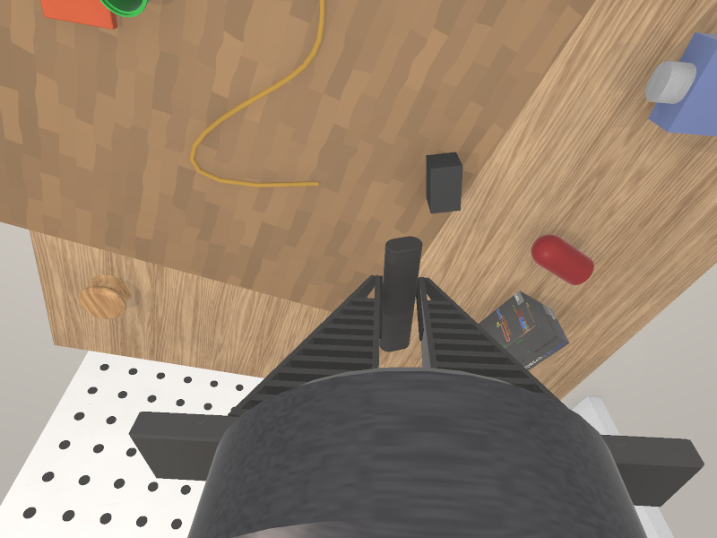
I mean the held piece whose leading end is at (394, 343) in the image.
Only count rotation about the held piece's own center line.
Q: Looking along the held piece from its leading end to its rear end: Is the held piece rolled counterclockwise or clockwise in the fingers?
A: clockwise
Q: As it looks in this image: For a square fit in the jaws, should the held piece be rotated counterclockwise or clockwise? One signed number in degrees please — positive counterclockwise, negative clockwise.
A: -19
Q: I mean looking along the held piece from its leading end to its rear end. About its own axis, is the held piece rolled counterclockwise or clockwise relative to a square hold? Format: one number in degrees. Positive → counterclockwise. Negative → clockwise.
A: -19
